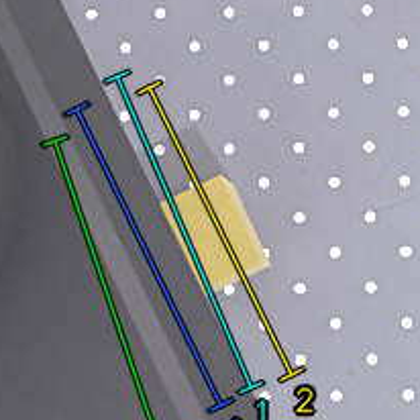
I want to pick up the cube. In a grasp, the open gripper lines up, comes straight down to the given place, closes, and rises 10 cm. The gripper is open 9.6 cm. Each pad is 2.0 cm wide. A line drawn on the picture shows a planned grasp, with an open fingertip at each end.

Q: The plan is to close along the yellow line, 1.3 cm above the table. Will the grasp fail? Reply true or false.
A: false
